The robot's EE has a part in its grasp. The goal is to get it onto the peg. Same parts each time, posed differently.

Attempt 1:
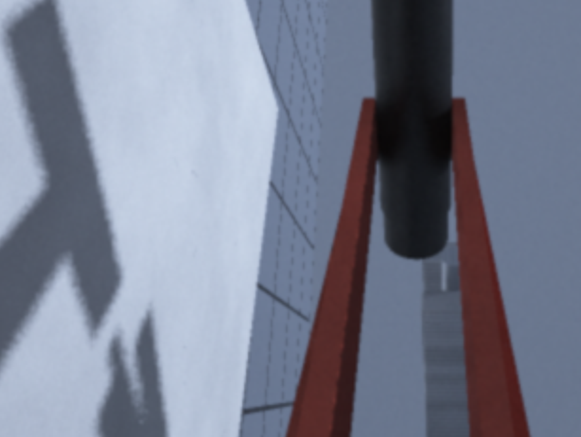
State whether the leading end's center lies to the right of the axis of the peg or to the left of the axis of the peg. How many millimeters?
9.8 mm left
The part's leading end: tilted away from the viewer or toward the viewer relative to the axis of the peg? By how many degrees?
1 deg toward
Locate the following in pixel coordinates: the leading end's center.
[416, 236]
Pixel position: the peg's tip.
[453, 256]
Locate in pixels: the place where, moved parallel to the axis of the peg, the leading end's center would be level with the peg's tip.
[417, 258]
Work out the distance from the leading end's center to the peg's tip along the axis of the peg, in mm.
7.9

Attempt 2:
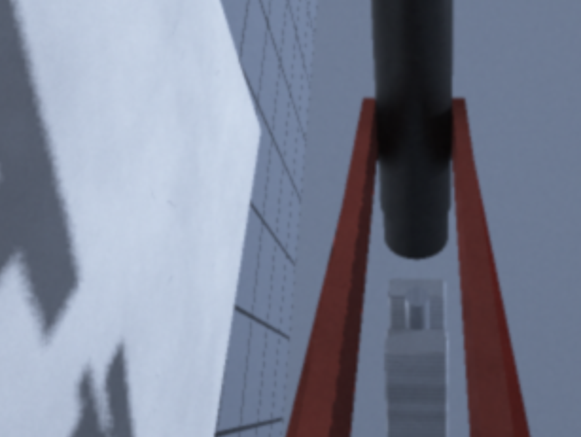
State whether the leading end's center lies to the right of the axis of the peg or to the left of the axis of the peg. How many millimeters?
0.0 mm
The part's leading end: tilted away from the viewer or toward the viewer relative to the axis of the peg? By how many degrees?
0 deg
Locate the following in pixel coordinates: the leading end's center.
[416, 236]
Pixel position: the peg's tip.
[417, 296]
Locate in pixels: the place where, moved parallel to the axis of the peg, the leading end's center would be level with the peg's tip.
[417, 296]
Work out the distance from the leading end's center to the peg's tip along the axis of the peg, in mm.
21.6

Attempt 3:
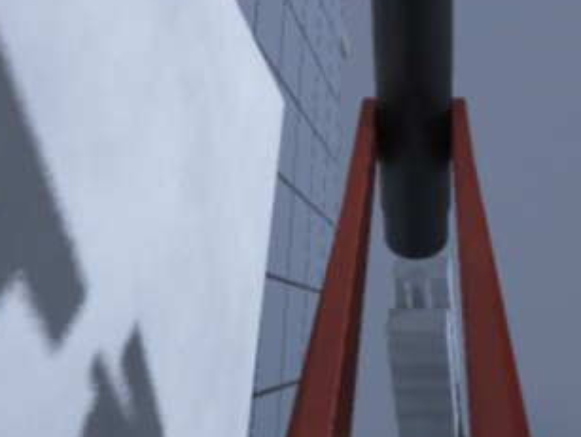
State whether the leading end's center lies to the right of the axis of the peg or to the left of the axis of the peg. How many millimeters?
1.3 mm right
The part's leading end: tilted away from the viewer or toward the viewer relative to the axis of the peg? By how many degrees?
4 deg toward
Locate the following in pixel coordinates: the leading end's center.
[416, 236]
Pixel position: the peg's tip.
[416, 276]
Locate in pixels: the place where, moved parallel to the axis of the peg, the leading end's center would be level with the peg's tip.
[421, 278]
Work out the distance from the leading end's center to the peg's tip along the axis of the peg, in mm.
16.2

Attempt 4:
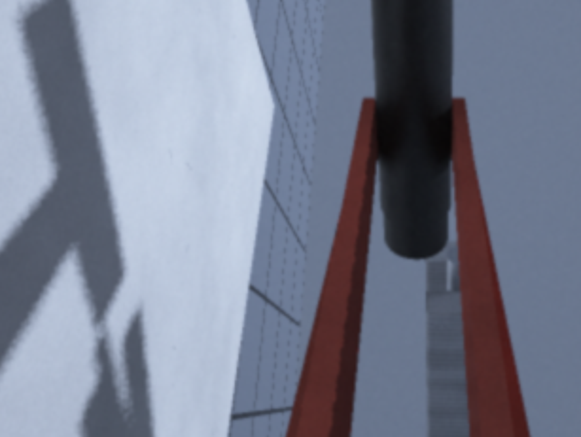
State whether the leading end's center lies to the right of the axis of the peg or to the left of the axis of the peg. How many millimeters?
11.5 mm left
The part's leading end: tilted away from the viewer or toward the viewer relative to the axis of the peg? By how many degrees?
0 deg
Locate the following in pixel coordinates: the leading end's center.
[416, 236]
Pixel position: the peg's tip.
[460, 255]
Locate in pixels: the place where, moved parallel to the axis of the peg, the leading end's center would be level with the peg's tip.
[416, 240]
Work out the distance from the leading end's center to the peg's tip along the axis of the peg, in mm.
1.5
